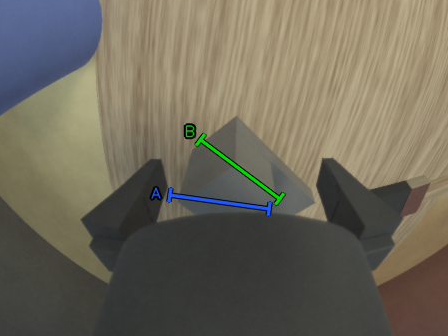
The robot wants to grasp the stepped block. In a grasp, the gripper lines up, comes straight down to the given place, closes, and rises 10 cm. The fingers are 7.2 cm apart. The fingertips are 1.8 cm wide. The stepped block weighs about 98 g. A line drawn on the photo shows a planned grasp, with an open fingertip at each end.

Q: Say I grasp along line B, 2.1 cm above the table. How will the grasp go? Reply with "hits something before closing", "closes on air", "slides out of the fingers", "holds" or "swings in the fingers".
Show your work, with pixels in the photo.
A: Open fingertips: (200, 139) and (279, 198)
Way in: clear.
The fingers overlap it by 3.0 cm from their tips.
Width at the pads: 3.3 cm
Once gripped, the pads press on it head-on.
Weight: about 98 g
Center of mass: (245, 180), 1.7 cm horizontally from the middle of where it's gripped
The pads can hold that.
Answer: holds
